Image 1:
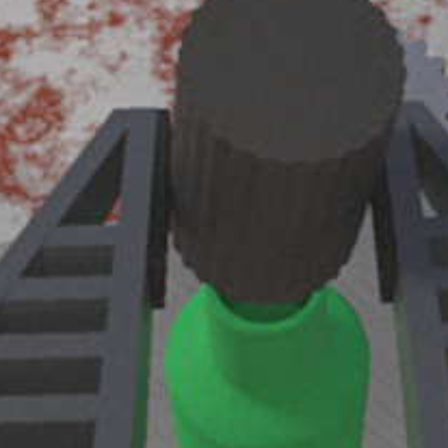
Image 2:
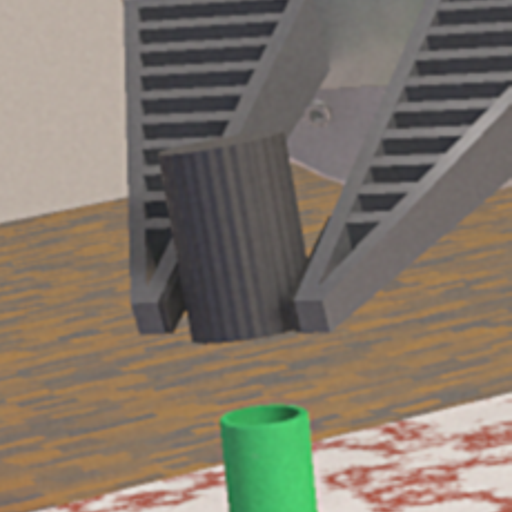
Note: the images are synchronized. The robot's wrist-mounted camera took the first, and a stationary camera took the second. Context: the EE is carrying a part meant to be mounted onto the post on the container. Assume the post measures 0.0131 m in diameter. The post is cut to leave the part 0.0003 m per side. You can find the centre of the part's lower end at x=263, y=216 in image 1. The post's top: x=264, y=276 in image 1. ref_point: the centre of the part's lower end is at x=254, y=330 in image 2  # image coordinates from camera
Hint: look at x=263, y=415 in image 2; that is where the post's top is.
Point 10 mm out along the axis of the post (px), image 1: x=263, y=231
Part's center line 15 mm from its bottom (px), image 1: x=277, y=141
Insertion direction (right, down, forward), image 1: [0.01, 0.51, 0.86]
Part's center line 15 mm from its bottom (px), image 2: x=236, y=230
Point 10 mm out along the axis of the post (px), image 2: x=256, y=349
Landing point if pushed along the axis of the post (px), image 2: x=263, y=415
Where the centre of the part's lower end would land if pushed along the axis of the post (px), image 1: x=265, y=276
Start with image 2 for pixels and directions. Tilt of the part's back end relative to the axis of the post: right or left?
Left
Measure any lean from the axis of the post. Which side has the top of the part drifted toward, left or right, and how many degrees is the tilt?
Left, 4°
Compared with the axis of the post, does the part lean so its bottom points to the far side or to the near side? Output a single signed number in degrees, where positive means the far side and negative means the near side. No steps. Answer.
-5
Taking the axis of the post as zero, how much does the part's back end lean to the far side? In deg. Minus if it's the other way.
5
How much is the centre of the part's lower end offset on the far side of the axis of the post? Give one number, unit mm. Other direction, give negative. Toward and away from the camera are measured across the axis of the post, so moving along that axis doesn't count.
0
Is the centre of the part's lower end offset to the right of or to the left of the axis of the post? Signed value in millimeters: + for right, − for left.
0
